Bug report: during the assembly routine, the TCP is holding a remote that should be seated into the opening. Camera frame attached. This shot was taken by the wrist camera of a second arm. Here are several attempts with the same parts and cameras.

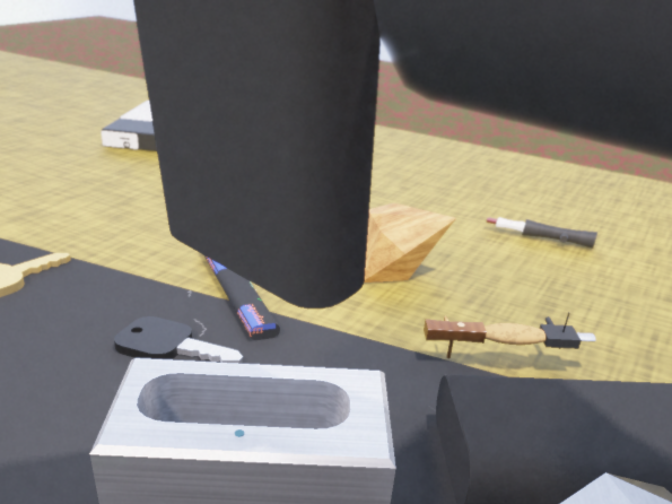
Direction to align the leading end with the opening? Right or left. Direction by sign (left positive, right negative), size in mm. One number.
4
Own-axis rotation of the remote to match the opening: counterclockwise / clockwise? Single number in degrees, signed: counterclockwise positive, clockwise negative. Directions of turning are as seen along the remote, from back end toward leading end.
41

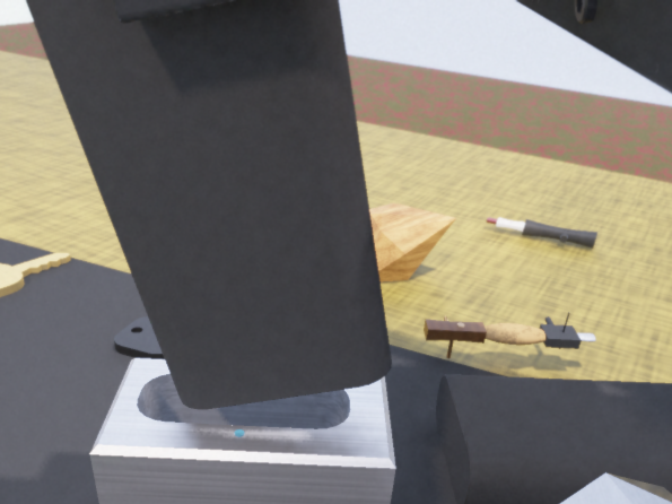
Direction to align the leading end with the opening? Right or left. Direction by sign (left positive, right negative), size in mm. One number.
8
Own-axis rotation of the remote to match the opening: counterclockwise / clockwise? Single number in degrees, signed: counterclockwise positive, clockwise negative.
0

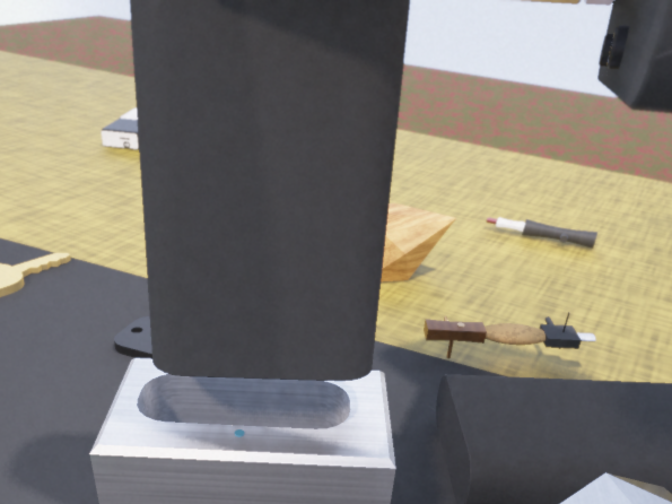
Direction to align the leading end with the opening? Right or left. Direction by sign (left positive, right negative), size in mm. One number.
4
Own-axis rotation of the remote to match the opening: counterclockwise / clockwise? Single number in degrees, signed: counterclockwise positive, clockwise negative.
-3

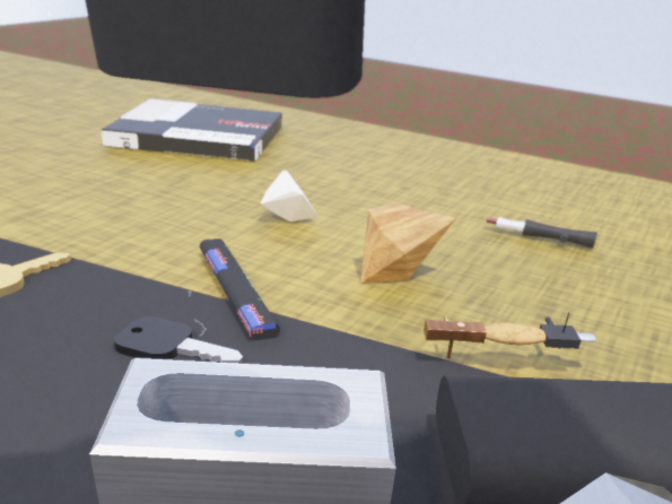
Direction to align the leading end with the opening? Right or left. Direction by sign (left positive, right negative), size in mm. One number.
-2
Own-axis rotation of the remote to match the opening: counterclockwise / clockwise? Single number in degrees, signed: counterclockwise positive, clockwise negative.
15

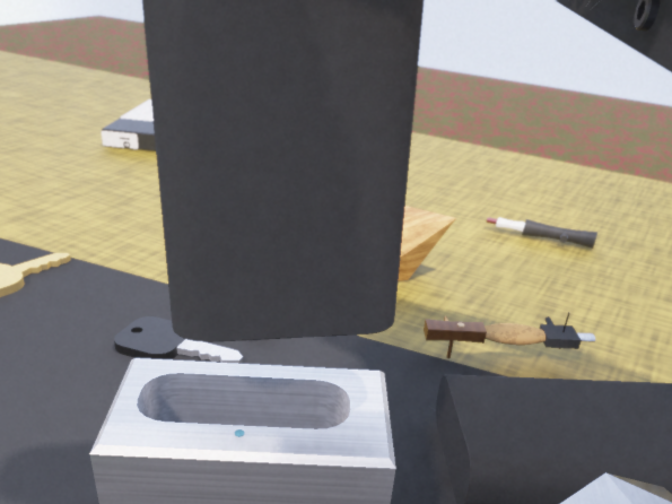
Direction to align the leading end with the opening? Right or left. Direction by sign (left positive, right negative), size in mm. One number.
8
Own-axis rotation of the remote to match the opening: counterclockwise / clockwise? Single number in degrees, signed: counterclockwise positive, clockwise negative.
-10
